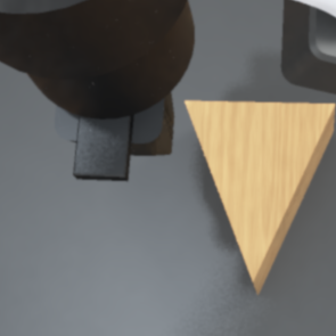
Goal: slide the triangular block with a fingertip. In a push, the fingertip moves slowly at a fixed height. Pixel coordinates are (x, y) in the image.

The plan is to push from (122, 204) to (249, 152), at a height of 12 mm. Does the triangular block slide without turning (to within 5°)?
No.
